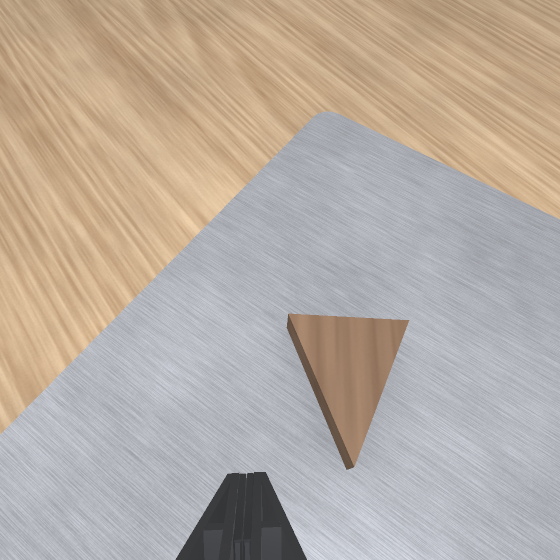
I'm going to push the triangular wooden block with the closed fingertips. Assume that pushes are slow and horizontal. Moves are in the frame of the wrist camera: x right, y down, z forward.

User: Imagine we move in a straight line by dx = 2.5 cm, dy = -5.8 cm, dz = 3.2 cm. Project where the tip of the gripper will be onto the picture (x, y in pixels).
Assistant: (315, 304)

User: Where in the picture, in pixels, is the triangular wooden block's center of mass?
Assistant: (346, 367)

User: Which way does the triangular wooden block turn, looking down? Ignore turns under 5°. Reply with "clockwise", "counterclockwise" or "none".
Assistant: clockwise

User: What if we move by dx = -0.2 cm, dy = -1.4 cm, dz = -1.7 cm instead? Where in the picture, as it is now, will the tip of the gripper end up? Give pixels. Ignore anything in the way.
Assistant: (234, 474)

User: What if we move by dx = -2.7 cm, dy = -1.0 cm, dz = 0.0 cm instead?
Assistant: (163, 460)

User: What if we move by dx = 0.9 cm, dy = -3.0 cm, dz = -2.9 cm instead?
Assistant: (272, 432)

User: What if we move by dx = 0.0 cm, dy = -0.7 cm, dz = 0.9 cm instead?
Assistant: (249, 456)
